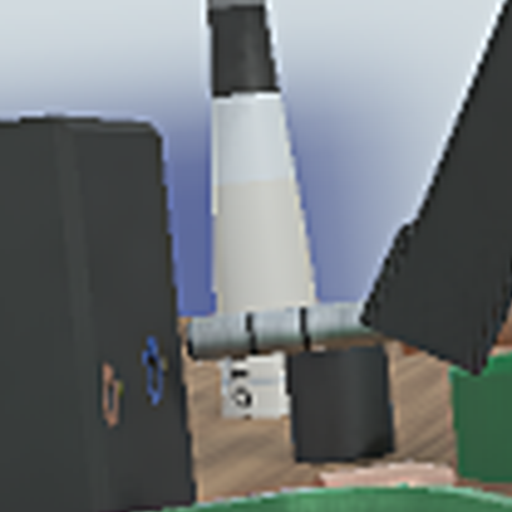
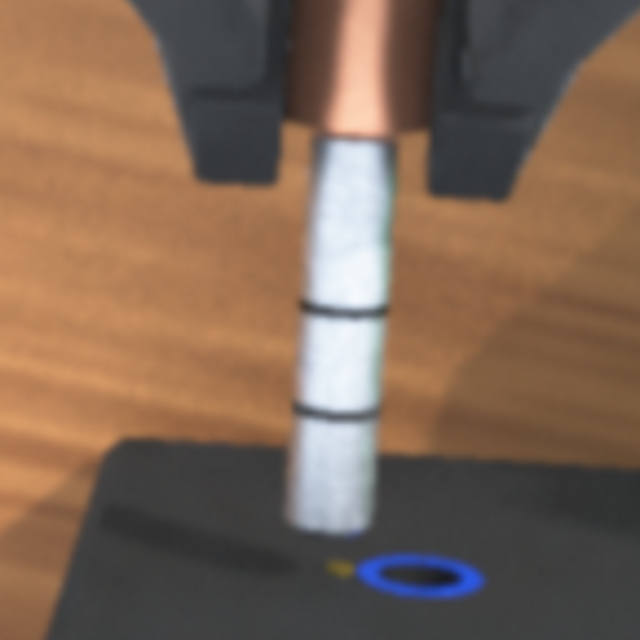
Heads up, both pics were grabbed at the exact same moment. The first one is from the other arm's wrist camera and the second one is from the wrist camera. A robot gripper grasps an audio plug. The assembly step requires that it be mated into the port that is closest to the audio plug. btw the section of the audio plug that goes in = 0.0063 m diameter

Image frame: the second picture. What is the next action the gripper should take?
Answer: Move the audio plug 7.1 mm right and 3.4 mm farther from the camera. Then guide it straight in.
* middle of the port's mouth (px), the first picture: (153, 370)
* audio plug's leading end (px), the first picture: (188, 340)
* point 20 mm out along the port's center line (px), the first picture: (296, 357)
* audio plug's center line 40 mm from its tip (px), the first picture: (471, 312)
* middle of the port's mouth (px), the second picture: (420, 576)
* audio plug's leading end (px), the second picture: (327, 530)
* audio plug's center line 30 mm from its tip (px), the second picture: (356, 122)
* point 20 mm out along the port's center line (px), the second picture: (441, 314)
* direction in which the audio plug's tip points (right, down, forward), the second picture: [-0.06, 0.96, 0.29]
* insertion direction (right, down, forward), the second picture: [-0.06, 0.96, 0.27]
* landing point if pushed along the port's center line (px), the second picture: (323, 582)
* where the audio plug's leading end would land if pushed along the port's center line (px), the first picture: (160, 343)
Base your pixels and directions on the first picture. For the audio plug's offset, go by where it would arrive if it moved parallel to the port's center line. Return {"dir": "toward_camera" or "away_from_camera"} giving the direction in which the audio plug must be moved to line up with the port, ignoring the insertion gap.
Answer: {"dir": "toward_camera"}
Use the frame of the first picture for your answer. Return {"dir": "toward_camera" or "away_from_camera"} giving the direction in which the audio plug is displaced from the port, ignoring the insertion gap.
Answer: {"dir": "away_from_camera"}
